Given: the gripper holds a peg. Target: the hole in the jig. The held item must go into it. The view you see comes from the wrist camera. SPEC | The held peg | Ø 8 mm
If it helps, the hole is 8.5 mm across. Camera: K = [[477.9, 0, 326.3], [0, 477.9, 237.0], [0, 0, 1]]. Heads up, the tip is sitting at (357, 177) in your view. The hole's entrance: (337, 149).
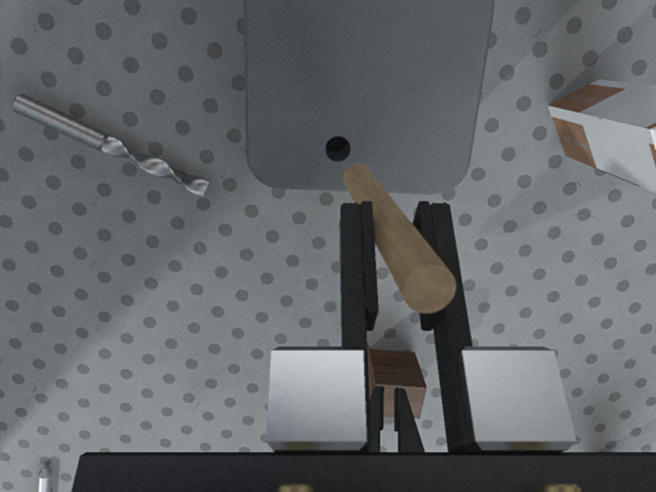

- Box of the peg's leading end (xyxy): [343, 163, 371, 191]
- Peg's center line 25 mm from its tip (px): (374, 203)
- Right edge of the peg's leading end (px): (371, 177)
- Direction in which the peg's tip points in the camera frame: [-0.10, -0.36, 0.93]
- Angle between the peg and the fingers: 38°
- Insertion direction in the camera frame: [-0.03, -0.36, 0.93]
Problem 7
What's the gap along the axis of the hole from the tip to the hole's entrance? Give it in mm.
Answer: Unclear from nearly end-on: about 25 to 42 mm. A side view would settle it.
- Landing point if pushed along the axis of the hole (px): (350, 156)
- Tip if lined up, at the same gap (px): (343, 168)
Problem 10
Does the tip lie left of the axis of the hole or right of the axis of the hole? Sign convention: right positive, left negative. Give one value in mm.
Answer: 4.1
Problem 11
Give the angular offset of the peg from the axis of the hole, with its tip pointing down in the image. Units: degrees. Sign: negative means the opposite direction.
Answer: 0
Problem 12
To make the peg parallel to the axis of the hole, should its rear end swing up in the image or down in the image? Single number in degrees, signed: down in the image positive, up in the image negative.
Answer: 0
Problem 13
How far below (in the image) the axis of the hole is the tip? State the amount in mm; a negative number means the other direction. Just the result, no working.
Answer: 2.6
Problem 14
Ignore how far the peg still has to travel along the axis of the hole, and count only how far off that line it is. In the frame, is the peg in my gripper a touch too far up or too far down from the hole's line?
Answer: down
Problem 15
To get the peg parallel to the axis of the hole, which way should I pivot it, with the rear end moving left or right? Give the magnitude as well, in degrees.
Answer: 4° left
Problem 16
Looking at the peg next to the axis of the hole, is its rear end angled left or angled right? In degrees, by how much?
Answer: 4° right
